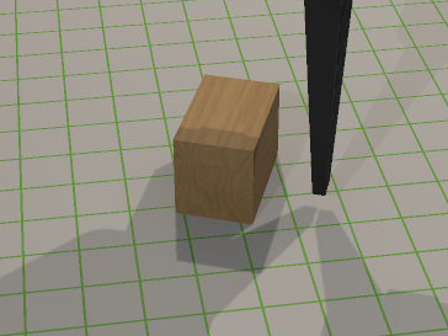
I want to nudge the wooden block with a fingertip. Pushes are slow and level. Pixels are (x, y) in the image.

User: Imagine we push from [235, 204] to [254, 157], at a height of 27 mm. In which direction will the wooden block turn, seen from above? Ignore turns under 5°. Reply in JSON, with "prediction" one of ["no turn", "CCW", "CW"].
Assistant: {"prediction": "CCW"}
